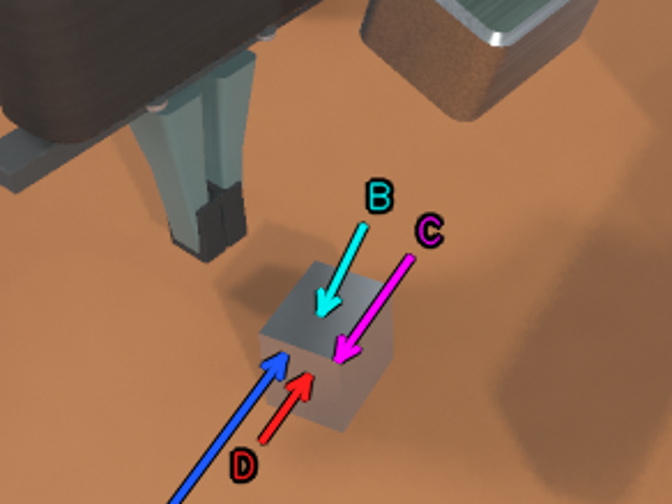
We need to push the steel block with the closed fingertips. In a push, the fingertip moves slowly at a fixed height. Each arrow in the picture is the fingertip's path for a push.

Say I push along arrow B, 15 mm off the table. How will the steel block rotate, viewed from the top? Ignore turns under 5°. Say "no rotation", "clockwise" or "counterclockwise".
counterclockwise
